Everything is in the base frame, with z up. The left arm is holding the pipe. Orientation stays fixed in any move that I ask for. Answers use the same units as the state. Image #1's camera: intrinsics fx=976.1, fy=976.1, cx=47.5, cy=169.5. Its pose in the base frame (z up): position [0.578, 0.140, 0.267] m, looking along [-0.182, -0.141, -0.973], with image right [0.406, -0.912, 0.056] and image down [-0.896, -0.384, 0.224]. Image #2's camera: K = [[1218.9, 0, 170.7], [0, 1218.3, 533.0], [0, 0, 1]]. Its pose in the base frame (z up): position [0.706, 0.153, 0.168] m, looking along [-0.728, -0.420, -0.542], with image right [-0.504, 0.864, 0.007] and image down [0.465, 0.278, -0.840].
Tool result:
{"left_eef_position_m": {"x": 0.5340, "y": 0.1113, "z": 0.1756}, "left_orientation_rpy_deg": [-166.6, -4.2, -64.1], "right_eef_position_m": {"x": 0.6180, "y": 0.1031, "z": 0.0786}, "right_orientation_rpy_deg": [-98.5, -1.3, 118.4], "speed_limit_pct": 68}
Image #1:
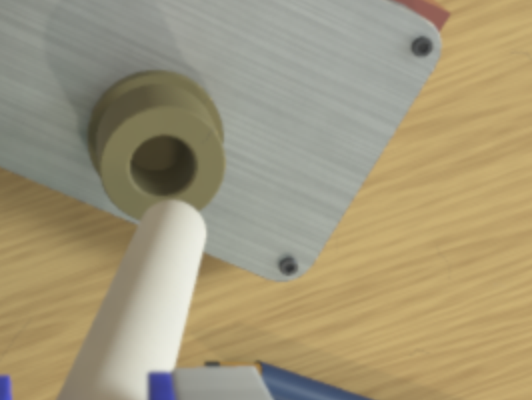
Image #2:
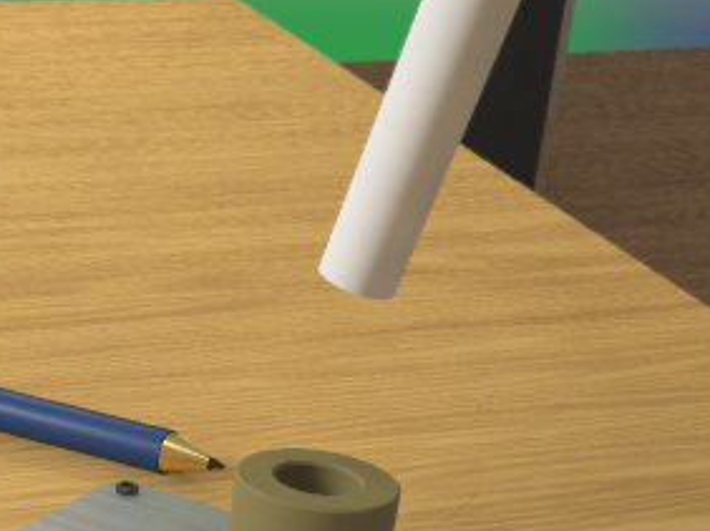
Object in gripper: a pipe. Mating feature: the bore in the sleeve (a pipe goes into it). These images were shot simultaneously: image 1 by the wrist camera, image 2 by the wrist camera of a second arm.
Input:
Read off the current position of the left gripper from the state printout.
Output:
{"x": 0.5340, "y": 0.1113, "z": 0.1756}

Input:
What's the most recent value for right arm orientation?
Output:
[-98.5, -1.3, 118.4]

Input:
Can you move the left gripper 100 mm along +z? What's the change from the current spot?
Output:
{"x": 0.0000, "y": 0.0000, "z": 0.1000}
